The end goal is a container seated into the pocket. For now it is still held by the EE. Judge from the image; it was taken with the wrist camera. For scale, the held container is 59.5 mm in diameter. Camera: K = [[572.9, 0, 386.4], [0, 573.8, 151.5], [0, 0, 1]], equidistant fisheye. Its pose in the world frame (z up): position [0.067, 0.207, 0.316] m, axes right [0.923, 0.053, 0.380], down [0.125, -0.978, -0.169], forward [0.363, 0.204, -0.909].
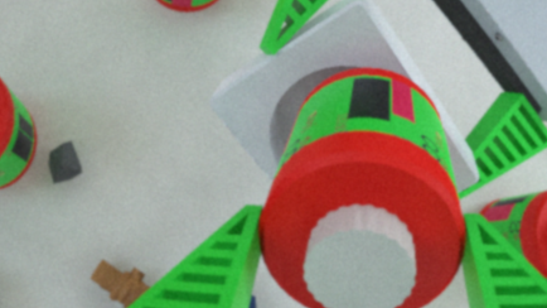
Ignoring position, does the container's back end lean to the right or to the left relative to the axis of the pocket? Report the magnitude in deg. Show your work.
Leading end at (368, 137)
50 mm back along its center line: (364, 201)
If it were straight, that would be at (365, 206)
The difference has a component of 1.8 px to the left
At about 3.11 px/mm, that's 1.8 / 3.11 = 0.6 mm
Its back end leans asin(0.6 / 50) = 1° that way, so its leading end points to the right
Final answer: Left, 1°
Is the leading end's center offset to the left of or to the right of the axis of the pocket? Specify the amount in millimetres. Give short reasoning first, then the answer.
Leading end at (368, 137), pocket at (346, 140)
Gap along the axis ≈ 12.0 mm
Pushed straight in, it lands at (369, 124)
Its miss has a component of 21.5 px to the right
Scale that way ≈ 2.38 px/mm
Offset = 21.5 / 2.38 = 9.0 mm
Final answer: Right, 9.0 mm
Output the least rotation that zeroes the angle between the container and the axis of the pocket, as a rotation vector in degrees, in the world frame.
[2, 0, 1]
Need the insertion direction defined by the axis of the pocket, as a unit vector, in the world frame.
[0.26, 0.63, -0.73]
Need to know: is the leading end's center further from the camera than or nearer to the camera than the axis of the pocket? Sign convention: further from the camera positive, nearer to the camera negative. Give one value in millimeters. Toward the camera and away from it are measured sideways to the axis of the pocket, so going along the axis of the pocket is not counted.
-7.9
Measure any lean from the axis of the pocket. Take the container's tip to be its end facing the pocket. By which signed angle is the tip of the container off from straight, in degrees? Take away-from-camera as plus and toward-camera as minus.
+2°
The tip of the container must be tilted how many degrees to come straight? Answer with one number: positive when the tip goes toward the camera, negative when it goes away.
+2°
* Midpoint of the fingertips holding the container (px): (362, 226)
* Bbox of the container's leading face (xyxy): [299, 71, 437, 197]
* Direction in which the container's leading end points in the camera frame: [0.00, -0.43, 0.90]
